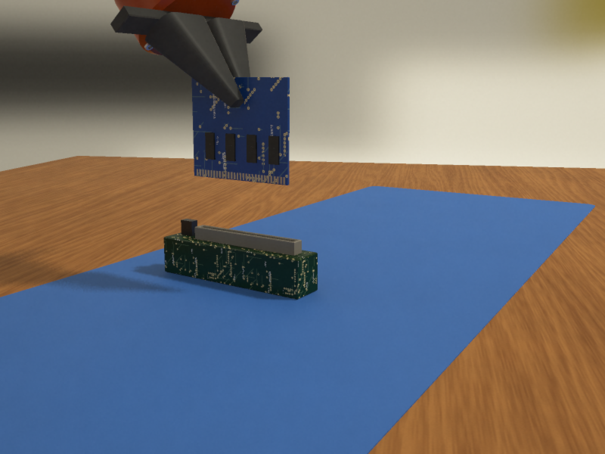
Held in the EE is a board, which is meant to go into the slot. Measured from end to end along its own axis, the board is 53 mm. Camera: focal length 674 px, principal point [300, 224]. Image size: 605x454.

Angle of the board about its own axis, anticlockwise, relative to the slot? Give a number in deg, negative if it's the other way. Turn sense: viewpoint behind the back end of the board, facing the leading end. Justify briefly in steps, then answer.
Across its leading end, its midline runs from [196, 175] to [286, 185]
Matched to the slot, that would run from [196, 175] to [286, 185]
So it's rolled about 0°
=> 0
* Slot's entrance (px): [245, 232]
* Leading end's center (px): [239, 180]
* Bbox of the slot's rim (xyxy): [198, 225, 297, 241]
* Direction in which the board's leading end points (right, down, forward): [-0.01, 0.98, 0.20]
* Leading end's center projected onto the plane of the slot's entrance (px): [240, 234]
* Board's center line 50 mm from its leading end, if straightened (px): [238, 83]
